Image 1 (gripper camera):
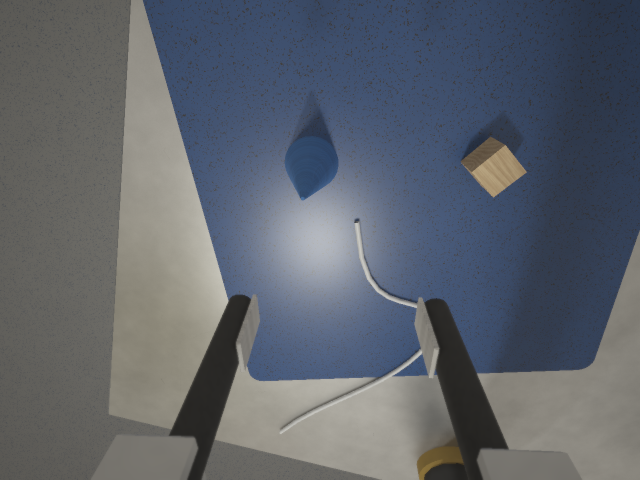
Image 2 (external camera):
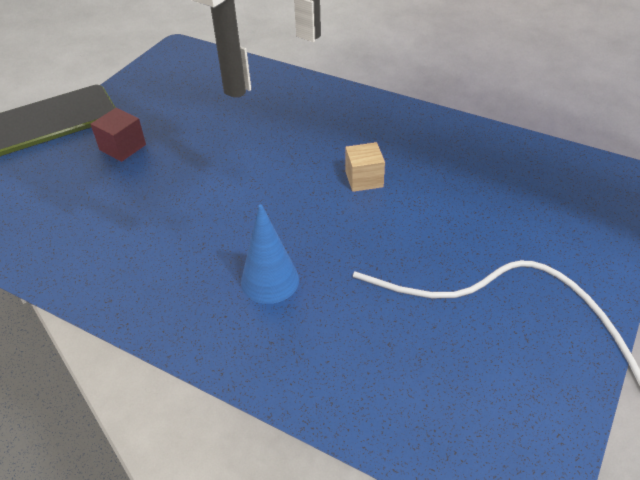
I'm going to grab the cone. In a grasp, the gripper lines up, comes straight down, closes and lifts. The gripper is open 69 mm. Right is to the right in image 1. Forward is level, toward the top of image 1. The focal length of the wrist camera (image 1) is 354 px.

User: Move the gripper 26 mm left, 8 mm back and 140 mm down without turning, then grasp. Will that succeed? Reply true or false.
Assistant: false

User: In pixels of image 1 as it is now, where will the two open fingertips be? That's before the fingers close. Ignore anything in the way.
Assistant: (262, 203) and (348, 203)

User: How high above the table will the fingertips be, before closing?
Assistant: 65 mm

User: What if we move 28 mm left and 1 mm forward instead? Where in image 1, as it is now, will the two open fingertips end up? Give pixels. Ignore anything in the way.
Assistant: (195, 303) and (351, 306)

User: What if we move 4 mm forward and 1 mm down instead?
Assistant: (258, 299) and (416, 302)

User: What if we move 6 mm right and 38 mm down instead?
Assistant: (284, 262) and (414, 264)

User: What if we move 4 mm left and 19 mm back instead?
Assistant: (253, 339) and (402, 343)
